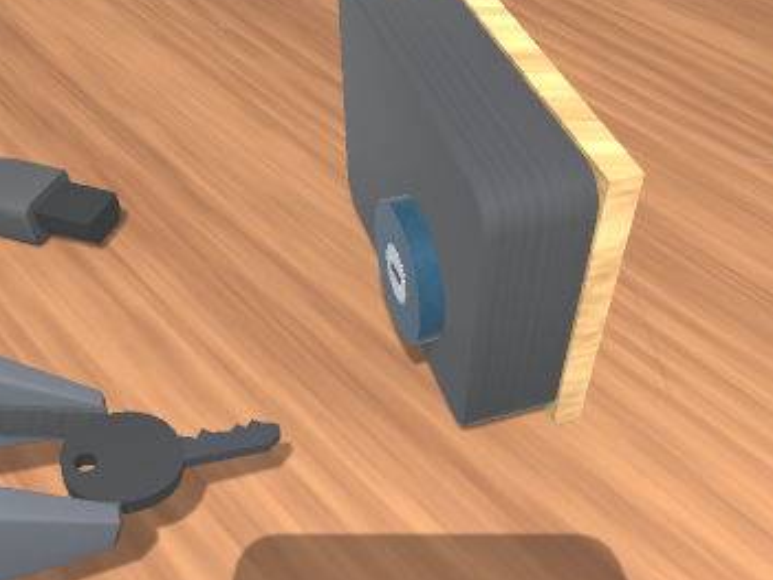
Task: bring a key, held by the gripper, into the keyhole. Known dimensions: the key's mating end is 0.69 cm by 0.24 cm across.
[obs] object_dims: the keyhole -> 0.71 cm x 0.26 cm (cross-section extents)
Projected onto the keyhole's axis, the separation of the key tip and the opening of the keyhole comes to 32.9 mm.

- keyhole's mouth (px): [396, 273]
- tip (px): [279, 431]
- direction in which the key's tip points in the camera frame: [0.92, -0.18, 0.36]
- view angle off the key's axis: 77.0 deg
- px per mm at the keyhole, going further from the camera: 1.1
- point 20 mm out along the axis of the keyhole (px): [305, 294]
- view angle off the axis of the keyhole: 76.7 deg
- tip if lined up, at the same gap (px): [244, 307]
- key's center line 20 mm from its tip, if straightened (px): [176, 457]

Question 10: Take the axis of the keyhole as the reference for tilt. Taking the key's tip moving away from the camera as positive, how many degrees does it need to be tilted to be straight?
-9.5°

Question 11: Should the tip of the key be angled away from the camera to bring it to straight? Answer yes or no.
no

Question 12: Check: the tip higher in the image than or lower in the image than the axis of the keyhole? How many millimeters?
26 mm lower

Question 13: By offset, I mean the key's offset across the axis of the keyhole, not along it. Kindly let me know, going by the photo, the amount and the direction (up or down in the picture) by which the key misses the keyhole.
Down, 26 mm

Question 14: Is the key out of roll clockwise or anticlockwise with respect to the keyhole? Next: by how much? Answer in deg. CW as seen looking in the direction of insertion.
Can't tell exactly from this view: somewhere between 11.0 deg clockwise and 18.0 deg anticlockwise. I'd look again from closer, or from another side.

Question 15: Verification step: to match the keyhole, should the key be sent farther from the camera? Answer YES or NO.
YES

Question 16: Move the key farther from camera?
Yes
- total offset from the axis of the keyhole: 29 mm
